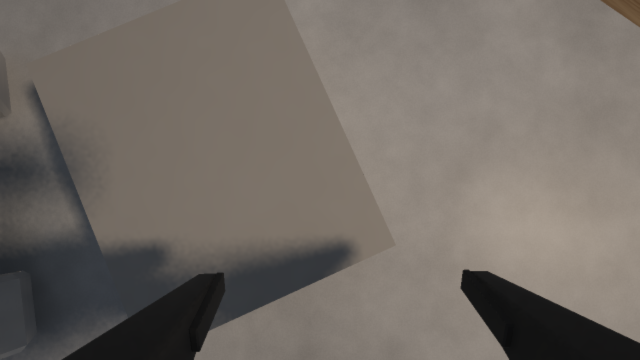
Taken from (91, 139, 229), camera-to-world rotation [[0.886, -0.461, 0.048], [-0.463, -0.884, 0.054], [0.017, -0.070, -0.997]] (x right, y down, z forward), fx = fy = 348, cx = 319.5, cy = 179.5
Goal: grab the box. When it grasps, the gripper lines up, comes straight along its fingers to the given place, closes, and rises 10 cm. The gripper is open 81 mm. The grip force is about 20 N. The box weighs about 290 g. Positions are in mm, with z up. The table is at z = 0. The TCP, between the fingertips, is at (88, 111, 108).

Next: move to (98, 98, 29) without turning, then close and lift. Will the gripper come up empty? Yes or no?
Yes

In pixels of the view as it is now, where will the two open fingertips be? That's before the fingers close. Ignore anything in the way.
(287, 263) and (430, 261)

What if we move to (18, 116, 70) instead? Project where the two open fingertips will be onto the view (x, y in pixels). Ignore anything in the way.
(98, 328) and (283, 326)

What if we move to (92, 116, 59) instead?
(254, 245) and (420, 243)
